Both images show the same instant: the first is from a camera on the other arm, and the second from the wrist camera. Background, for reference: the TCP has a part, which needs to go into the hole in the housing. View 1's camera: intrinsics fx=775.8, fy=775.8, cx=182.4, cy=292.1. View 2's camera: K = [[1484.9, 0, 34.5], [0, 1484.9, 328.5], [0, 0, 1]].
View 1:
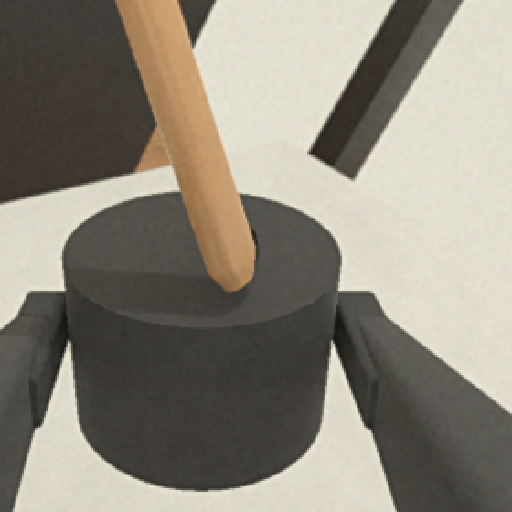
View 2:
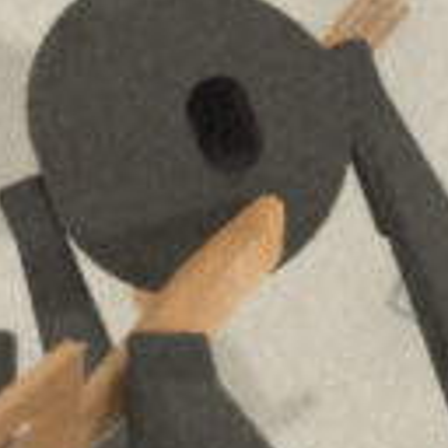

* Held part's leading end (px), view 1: (239, 282)
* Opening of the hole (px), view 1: (229, 244)
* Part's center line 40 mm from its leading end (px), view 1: (159, 39)
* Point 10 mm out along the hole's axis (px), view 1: (231, 194)
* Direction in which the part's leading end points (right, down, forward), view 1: [0.32, 0.90, 0.28]
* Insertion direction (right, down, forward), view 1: [0.00, 0.85, 0.53]
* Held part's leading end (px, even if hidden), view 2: (269, 228)
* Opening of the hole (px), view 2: (224, 126)
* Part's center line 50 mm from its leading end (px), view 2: (209, 292)
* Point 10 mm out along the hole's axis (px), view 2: (237, 140)
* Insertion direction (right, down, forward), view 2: [-0.08, -0.34, 0.94]
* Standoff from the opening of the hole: 3 mm
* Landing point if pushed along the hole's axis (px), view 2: (266, 223)
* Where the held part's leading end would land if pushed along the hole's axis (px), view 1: (239, 296)

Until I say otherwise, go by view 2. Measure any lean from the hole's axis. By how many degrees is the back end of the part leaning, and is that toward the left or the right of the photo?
23°, toward the left.

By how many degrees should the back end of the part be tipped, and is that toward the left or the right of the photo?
23°, toward the right.

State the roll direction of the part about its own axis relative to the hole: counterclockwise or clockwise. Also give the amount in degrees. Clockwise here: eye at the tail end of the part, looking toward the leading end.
Clockwise, 24 degrees

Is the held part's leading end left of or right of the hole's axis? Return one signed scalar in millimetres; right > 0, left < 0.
8

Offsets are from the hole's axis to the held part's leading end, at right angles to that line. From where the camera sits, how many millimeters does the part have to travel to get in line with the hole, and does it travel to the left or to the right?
8 mm, to the left

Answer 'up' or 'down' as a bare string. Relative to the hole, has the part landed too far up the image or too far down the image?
down

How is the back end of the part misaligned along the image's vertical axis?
Tilted up

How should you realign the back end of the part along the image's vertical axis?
Tilt it down

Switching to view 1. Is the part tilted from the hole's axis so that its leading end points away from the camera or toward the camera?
Toward

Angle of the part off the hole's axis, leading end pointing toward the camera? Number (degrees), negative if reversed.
13
